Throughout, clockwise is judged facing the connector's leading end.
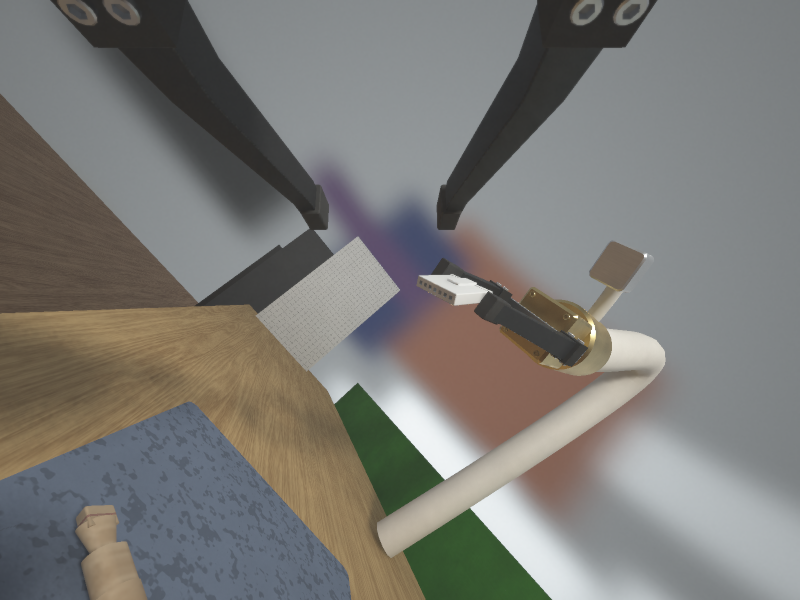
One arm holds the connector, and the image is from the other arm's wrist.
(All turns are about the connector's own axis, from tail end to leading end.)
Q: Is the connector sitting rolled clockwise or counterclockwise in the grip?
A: counterclockwise
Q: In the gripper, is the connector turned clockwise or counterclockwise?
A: counterclockwise
